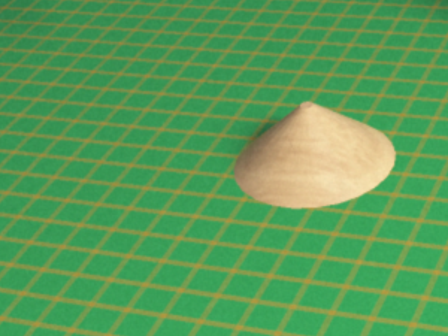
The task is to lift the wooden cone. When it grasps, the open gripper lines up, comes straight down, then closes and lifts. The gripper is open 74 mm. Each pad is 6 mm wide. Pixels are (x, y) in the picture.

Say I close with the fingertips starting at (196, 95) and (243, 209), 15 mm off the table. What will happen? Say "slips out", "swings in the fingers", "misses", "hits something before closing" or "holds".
misses
